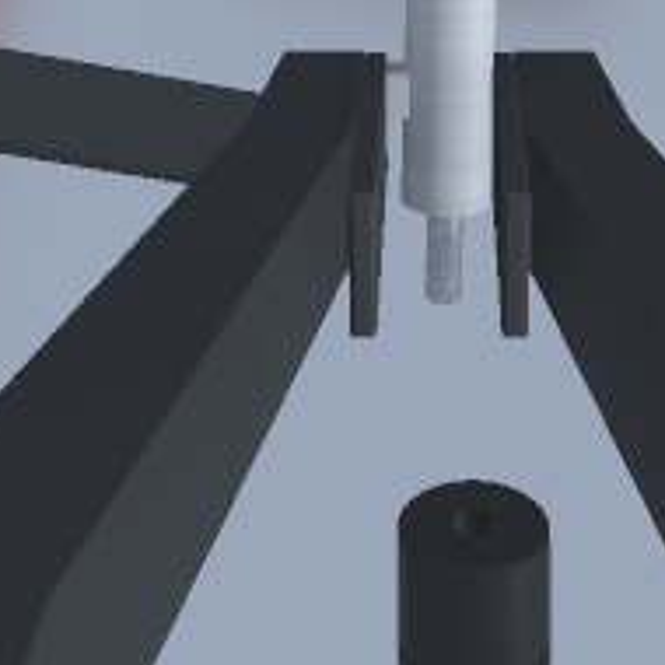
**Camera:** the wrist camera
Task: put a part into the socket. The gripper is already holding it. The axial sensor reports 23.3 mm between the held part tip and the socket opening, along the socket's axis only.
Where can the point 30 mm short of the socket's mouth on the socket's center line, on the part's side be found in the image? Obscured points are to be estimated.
(471, 232)
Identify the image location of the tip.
(443, 297)
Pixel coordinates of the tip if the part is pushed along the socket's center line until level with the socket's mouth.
(444, 522)
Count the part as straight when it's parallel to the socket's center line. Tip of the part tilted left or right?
Left
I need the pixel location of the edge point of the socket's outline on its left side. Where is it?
(452, 521)
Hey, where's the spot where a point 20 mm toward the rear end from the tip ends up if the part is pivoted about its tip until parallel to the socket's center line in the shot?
(441, 104)
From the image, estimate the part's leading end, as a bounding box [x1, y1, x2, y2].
[425, 289, 461, 305]
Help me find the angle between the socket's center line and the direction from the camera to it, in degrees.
59
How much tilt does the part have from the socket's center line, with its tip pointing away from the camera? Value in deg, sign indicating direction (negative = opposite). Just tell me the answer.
0
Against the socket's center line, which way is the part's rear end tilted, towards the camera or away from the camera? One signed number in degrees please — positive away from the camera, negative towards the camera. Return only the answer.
0
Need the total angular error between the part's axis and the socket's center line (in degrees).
2
